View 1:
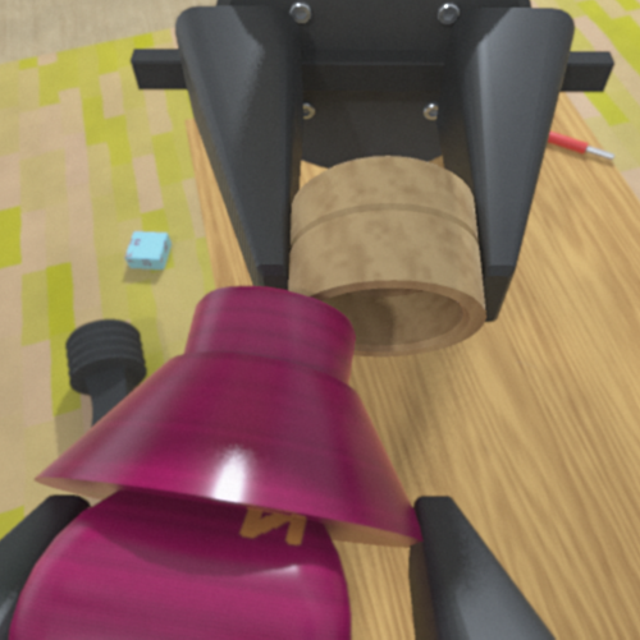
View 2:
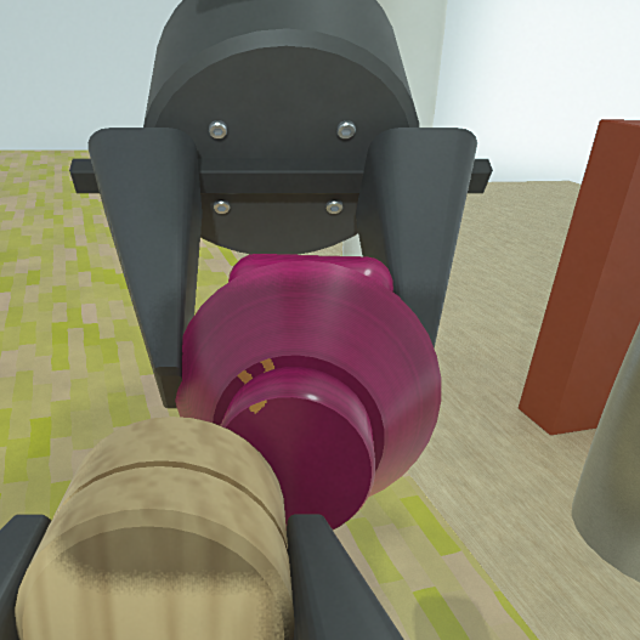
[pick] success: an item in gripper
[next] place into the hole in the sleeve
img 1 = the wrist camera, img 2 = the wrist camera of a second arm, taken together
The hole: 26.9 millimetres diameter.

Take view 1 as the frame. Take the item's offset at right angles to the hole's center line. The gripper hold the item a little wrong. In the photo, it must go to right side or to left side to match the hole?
Right side
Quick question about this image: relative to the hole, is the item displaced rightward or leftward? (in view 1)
It's displaced leftward.
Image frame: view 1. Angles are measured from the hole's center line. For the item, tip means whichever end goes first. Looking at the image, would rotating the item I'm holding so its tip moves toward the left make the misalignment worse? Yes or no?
No
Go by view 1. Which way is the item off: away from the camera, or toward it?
toward
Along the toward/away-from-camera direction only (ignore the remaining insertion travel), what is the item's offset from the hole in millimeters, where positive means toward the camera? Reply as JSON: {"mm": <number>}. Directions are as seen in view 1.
{"mm": 6.7}
